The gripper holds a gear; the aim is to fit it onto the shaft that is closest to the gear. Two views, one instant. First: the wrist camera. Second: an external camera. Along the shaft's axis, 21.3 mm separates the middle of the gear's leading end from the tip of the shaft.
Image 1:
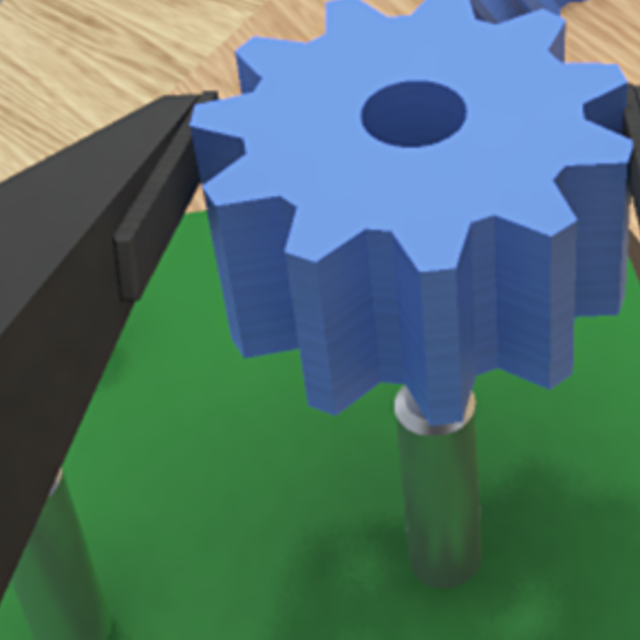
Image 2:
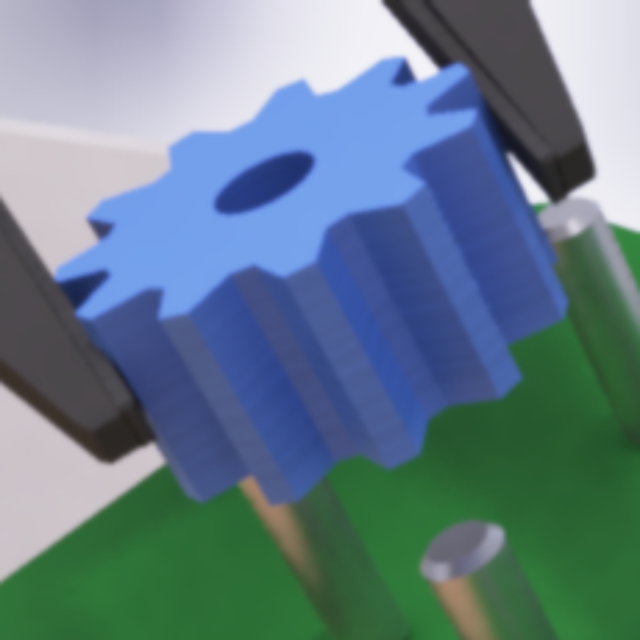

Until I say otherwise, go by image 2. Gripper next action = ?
It's lined up and straight, so slide it straight on.
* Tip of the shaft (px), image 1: [434, 396]
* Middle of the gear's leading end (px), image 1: [423, 264]
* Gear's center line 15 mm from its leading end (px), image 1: [416, 155]
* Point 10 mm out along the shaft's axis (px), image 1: [430, 337]
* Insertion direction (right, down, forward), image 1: [0.01, 0.78, 0.63]
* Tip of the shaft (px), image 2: [457, 542]
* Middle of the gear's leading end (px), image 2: [364, 366]
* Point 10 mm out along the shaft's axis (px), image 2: [414, 462]
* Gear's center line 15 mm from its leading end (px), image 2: [291, 232]
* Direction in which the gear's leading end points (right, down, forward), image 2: [0.36, 0.70, 0.61]
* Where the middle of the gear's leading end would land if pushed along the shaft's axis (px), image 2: [458, 540]
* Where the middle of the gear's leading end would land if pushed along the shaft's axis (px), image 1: [433, 397]
